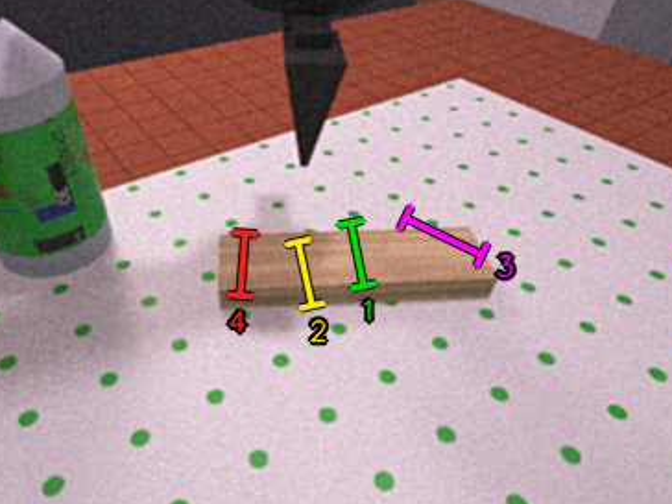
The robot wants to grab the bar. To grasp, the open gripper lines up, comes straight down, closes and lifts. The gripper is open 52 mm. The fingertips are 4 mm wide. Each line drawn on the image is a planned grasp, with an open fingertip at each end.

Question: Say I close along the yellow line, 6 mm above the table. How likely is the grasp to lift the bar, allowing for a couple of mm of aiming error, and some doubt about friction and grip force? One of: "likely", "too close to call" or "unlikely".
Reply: likely
